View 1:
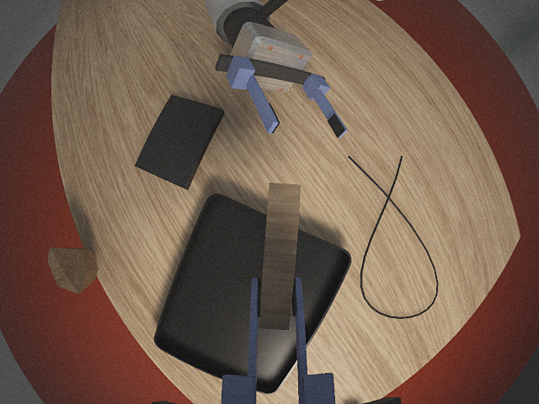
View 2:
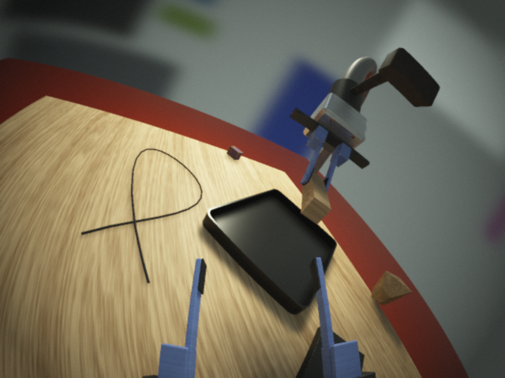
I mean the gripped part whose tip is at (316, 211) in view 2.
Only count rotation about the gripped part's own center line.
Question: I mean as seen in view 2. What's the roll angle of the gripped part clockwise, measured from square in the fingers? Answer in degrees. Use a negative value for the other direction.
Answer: 1
